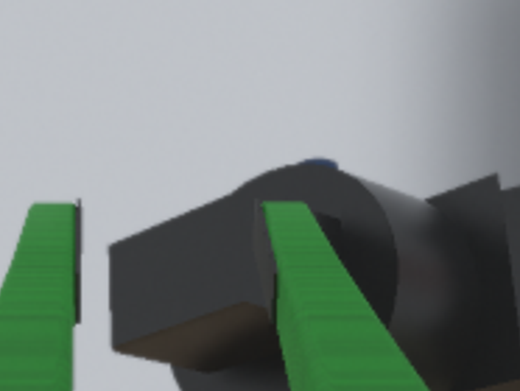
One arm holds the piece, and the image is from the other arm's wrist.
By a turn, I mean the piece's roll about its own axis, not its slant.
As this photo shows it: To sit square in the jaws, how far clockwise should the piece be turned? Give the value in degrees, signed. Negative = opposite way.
12

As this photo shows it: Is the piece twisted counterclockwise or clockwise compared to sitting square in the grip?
counterclockwise

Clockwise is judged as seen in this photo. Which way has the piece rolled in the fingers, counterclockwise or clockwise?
counterclockwise

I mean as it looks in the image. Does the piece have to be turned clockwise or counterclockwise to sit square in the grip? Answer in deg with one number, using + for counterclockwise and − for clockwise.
-12
